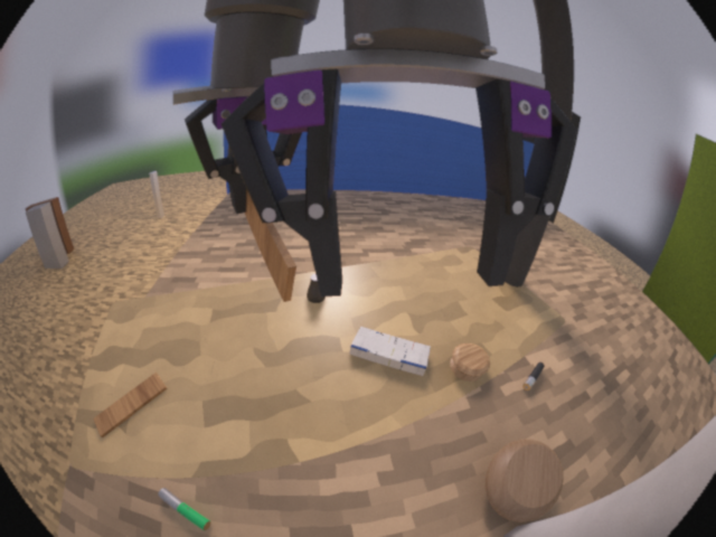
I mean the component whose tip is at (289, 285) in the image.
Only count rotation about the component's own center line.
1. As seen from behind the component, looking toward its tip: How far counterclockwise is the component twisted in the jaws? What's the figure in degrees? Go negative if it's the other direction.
+5
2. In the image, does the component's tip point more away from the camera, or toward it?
Toward
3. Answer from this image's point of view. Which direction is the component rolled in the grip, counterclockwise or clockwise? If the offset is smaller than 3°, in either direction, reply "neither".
Clockwise
